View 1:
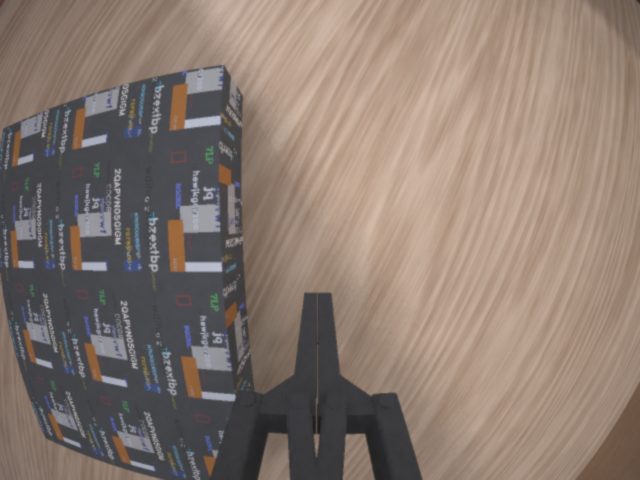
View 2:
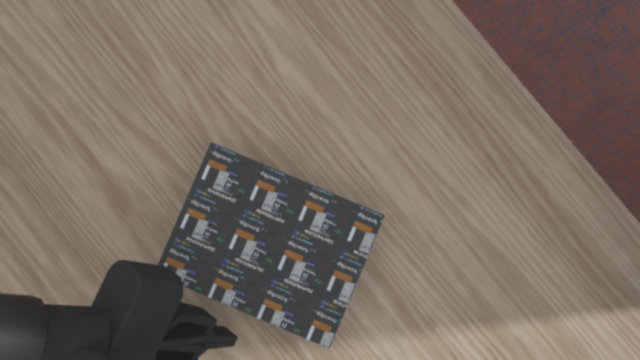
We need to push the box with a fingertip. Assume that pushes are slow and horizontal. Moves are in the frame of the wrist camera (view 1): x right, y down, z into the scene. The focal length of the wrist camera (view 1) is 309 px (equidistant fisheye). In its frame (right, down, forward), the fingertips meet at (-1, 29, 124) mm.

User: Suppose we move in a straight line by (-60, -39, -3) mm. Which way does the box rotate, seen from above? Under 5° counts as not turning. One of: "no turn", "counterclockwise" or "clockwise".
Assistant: counterclockwise

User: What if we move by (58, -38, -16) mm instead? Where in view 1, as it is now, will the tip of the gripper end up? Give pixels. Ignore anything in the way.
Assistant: (471, 214)
